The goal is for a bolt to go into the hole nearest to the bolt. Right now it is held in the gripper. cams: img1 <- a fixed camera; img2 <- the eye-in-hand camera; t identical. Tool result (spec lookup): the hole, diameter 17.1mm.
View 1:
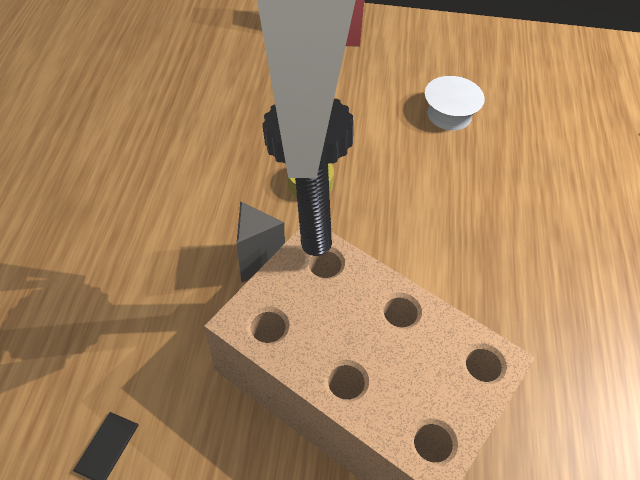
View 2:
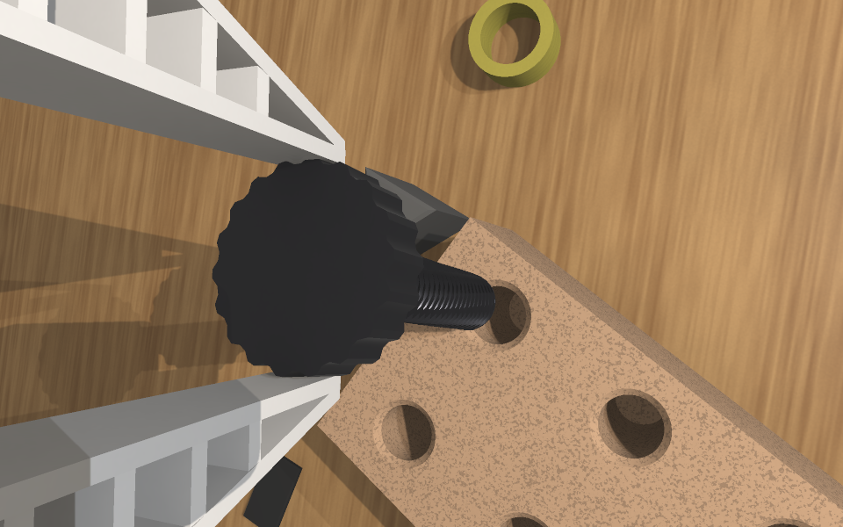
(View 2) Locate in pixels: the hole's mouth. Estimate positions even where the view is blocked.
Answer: [495, 315]
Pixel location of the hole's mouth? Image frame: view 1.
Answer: [325, 262]
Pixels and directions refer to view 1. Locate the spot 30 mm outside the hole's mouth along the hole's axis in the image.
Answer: [327, 227]
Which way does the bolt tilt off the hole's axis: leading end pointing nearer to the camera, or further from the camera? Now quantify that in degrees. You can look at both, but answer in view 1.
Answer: 5.6 deg nearer
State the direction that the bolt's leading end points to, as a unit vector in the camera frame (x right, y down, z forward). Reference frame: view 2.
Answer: [0.45, 0.13, 0.88]
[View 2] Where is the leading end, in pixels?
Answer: [470, 302]
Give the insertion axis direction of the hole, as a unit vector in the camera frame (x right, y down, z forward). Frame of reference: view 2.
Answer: [0.39, 0.03, 0.92]
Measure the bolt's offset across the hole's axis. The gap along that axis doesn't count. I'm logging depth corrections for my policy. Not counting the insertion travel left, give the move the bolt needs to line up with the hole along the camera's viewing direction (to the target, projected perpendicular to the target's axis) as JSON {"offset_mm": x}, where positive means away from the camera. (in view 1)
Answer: {"offset_mm": -3.7}
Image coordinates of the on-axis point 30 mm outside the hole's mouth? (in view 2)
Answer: [462, 320]
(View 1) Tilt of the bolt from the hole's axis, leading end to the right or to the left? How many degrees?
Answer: 4.5 deg right
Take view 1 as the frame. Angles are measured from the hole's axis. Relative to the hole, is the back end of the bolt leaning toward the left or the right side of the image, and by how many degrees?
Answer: Toward the left side, 4.5 degrees
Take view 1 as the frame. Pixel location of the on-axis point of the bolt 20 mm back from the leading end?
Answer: [314, 218]
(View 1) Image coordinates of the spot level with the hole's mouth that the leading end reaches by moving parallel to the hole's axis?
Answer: [316, 255]
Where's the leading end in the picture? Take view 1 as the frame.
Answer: [316, 245]
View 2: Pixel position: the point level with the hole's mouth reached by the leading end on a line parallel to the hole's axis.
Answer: [480, 301]
